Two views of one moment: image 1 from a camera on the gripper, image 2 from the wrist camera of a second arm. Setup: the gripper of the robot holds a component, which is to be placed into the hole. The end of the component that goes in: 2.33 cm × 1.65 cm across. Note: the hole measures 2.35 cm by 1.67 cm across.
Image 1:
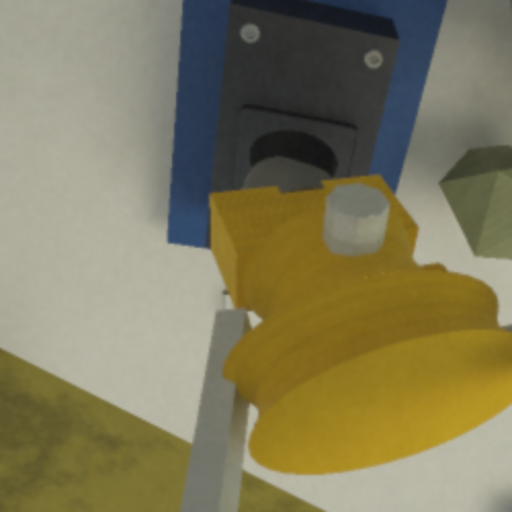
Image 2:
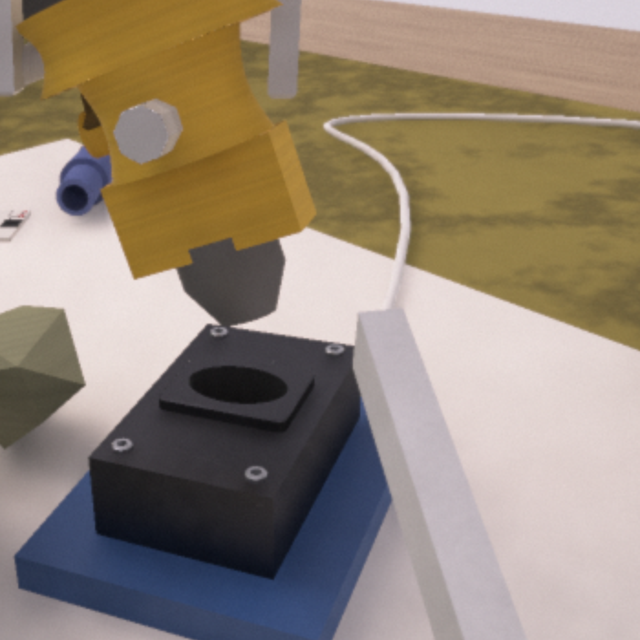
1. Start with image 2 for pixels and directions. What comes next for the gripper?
Swing the component's tail end 17.7° to the right and 11.6° nearer to the camera, pivoting on its tip. Roll it 6.6° clockwise, as seen from its tail end. Move the component 0.3 cm to the left and 0.6 cm further from the camera. Then guide it straight in.
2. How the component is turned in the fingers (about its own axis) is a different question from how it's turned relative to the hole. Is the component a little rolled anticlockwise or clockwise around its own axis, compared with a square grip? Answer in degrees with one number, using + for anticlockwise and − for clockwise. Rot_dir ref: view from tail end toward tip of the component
-13.8
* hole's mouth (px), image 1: (293, 160)
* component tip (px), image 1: (274, 173)
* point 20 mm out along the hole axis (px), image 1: (291, 195)
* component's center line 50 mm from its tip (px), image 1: (354, 313)
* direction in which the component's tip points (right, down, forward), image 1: [-0.39, -0.65, 0.65]
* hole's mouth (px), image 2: (237, 384)
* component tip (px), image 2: (248, 316)
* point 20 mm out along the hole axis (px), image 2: (235, 305)
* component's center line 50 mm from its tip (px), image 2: (170, 92)
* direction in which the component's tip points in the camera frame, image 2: [0.35, 0.91, 0.22]
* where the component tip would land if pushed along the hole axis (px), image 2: (249, 398)
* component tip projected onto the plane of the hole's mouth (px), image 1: (278, 139)
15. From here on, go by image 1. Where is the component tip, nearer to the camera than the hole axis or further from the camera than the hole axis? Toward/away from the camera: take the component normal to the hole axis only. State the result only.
nearer
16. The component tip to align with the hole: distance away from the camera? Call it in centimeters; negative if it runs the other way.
0.5
